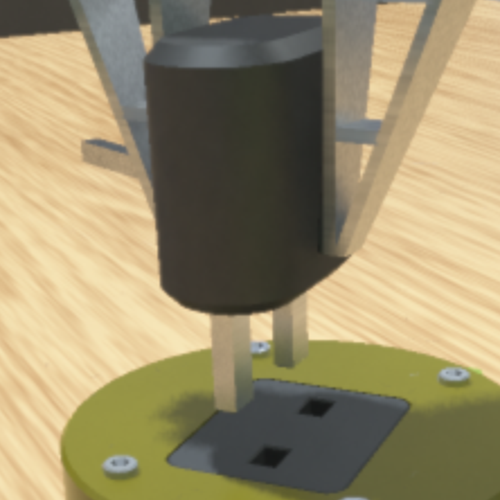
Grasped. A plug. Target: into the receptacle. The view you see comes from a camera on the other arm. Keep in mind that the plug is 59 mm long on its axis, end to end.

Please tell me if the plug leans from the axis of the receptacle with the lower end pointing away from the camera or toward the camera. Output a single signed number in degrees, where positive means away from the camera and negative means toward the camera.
-1
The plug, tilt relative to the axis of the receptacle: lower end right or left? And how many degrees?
right, 1°
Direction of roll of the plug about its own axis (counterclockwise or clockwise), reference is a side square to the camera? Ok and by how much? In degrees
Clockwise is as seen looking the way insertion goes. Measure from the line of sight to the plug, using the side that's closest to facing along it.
clockwise, 28°
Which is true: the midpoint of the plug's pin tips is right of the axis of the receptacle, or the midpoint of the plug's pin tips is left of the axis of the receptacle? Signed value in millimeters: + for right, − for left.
-5.1
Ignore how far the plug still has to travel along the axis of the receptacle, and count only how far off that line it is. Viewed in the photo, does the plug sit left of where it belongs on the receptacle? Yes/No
Yes
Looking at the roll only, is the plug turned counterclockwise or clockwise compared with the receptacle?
clockwise
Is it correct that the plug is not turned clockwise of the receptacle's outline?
No
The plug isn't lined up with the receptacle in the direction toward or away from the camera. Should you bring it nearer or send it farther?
Nearer
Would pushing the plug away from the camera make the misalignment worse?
Yes
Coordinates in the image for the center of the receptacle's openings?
[293, 430]
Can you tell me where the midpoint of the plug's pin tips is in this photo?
[264, 383]
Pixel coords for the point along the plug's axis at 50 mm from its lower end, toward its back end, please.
[253, 88]
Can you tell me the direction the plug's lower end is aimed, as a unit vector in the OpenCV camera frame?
[0.04, 0.88, 0.48]
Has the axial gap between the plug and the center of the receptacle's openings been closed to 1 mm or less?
no
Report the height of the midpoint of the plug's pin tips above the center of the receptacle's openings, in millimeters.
8.3 mm
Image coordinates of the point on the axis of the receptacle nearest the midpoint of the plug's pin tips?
[293, 387]
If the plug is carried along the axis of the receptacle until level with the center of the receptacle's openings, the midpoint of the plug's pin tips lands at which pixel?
[264, 426]
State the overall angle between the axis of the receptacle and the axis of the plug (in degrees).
1°
